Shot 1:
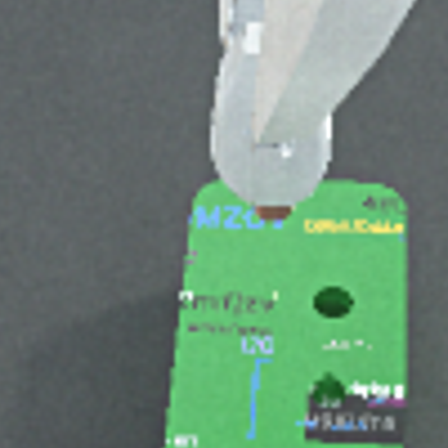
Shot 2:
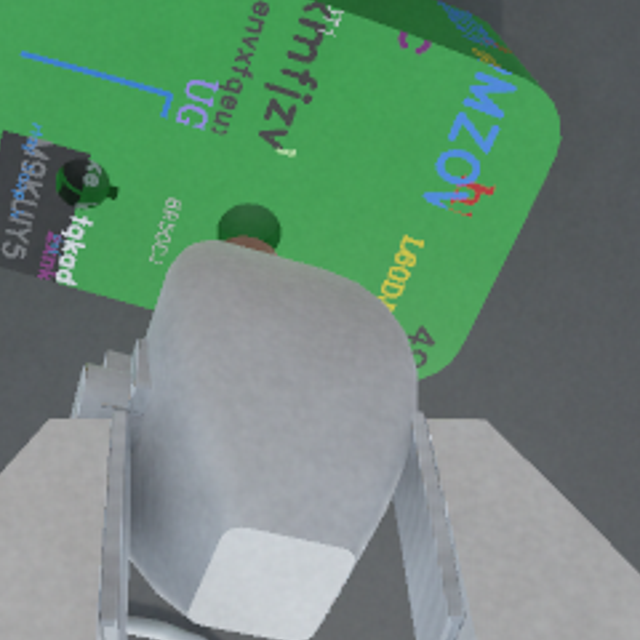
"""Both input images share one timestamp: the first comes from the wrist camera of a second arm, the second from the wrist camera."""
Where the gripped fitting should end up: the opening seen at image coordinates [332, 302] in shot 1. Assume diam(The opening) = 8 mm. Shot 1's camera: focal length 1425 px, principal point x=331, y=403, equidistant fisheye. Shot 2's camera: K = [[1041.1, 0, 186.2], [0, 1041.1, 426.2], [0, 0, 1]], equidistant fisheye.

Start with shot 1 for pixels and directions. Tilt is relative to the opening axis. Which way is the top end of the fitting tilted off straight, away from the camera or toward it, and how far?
Away from the camera, 4 degrees
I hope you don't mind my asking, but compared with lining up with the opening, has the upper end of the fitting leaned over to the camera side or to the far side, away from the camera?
Far side
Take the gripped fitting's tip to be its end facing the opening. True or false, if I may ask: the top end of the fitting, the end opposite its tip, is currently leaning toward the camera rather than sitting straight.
False
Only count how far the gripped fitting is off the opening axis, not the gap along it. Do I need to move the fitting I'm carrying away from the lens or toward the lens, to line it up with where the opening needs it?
I need to move it away from the lens.
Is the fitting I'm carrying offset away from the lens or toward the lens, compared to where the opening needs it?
It's offset toward the lens.
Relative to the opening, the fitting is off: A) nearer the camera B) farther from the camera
A
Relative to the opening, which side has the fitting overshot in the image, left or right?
Left
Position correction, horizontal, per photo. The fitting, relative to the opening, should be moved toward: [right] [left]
Right
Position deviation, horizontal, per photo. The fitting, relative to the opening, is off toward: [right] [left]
Left
